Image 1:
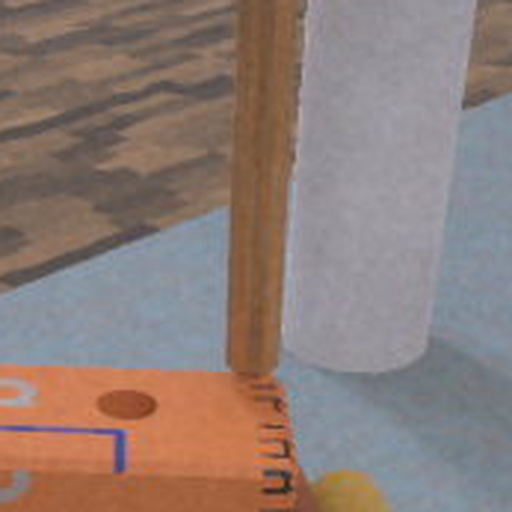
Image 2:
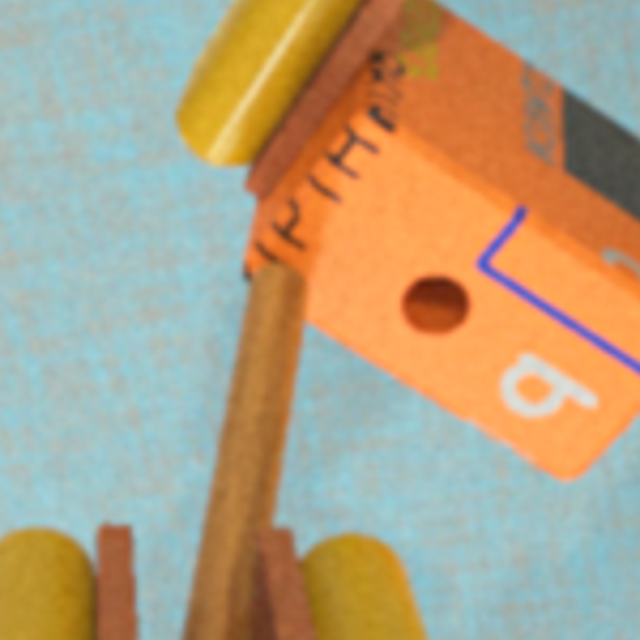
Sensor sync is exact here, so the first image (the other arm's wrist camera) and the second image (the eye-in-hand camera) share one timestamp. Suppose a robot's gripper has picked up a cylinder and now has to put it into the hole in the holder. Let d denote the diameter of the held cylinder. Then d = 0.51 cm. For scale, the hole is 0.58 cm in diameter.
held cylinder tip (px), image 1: (251, 370)
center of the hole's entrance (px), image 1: (126, 404)
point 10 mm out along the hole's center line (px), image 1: (131, 306)
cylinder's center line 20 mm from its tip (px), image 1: (260, 162)
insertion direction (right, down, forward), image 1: [-0.01, 0.84, 0.54]
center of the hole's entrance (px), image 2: (435, 305)
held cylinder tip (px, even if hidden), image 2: (280, 284)
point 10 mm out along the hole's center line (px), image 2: (431, 364)
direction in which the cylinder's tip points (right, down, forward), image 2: [0.16, -0.64, 0.75]
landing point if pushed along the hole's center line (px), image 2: (281, 277)
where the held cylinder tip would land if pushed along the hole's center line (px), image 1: (250, 381)

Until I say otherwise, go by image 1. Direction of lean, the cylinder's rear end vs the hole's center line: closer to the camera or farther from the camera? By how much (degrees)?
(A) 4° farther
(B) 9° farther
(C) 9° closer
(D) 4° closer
A

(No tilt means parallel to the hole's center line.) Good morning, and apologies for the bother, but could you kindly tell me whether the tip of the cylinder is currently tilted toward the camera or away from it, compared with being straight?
Toward

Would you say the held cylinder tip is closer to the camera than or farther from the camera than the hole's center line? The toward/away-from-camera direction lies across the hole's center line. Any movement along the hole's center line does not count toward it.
farther

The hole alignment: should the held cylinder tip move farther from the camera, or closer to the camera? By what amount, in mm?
6.3 mm closer

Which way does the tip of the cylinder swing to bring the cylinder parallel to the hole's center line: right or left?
left

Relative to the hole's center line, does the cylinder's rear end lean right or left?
left

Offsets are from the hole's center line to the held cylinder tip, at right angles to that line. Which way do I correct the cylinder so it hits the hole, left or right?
left

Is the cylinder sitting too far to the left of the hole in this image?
No
